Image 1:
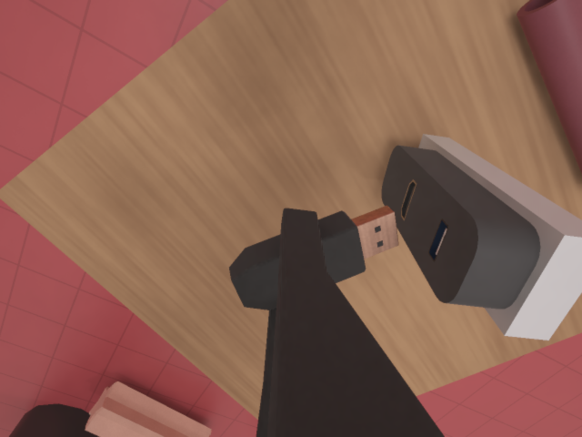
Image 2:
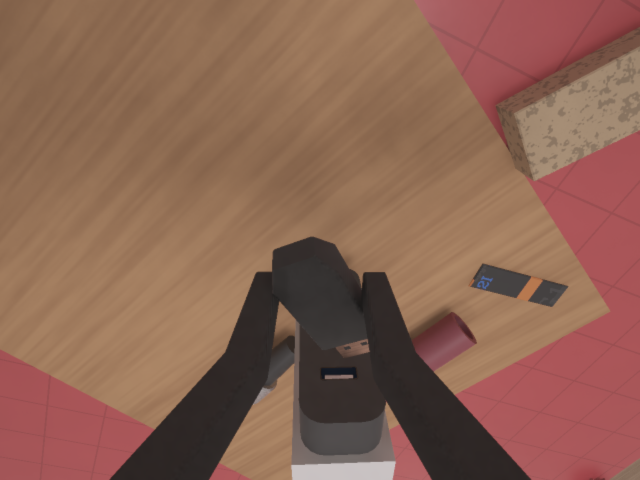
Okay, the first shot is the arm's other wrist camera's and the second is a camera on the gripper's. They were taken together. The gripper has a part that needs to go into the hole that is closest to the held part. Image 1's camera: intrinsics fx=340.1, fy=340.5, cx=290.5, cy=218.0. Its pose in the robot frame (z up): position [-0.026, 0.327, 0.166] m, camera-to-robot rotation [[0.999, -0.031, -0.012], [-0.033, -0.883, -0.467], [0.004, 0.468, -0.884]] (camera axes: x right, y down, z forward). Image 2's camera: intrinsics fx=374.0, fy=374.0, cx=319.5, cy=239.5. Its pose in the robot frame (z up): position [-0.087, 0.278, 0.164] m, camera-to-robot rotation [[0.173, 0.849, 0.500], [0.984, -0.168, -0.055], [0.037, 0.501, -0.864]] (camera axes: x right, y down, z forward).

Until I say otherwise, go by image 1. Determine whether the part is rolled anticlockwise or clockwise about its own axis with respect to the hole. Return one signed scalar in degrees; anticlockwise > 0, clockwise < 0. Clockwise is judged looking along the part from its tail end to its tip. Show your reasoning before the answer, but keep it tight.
Across its tip, its midline runs from x=391, y=208 to x=395, y=241
Matched to the hole, that would run from x=390, y=207 to x=395, y=242
So it's rolled about 2° clockwise
Final answer: -2
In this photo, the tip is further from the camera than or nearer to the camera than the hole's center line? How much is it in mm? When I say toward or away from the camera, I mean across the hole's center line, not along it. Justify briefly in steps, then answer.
Image 1: tip at x=393, y=225, hole at x=438, y=240
Image 2: tip at x=360, y=347, hole at x=338, y=373
Let g be the gap along the axis, d the offset away from image 1's camera, and s the offset downward in image 1
s ≈ -2.8 mm
In image 1 it looks 12.1 mm out along the axis: 0.89 g + 0.46 d + 0.01 s = 12.1
In image 2 it looks 6.5 mm across the axis (right is positive): -0.56 d - 0.83 s = 6.5
Solving: g = 17.5 mm, d = -7.5 mm
Final answer: Nearer, 7.5 mm
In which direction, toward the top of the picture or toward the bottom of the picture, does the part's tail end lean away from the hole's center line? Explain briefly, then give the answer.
Tip at x=393, y=225
30 mm back along its center line: x=296, y=263
If it were straight, that would be at x=289, y=212
The difference has a component of 50.0 px toward the bottom of the picture
At about 3.57 px/mm, that's 50.0 / 3.57 = 14.0 mm
Its tail end leans asin(14.0 / 30) = 28° that way, so its tip points toward the top of the picture
Final answer: Down
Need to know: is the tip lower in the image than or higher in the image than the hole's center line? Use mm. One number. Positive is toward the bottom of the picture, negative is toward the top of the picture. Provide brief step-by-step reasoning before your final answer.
Tip at x=393, y=225, hole at x=438, y=240
Gap along the axis ≈ 17.6 mm
Pushed straight in, it lands at x=452, y=232
Its miss has a component of 9.4 px toward the top of the picture
Scale that way ≈ 3.32 px/mm
Offset = 9.4 / 3.32 = 2.8 mm
Final answer: -2.8
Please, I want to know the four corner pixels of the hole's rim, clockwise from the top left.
x=441, y=219, x=448, y=227, x=434, y=260, x=428, y=252
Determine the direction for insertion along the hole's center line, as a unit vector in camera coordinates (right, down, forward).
[0.99, 0.12, 0.07]
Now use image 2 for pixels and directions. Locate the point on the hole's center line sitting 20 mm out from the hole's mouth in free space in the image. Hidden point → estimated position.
x=340, y=330
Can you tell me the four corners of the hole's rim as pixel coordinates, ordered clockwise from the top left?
x=320, y=368, x=355, y=367, x=357, y=378, x=321, y=379
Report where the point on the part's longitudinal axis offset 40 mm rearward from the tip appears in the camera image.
x=307, y=272
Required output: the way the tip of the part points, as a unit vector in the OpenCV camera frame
[0.39, 0.64, 0.66]
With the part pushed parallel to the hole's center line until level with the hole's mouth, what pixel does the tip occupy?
x=358, y=385
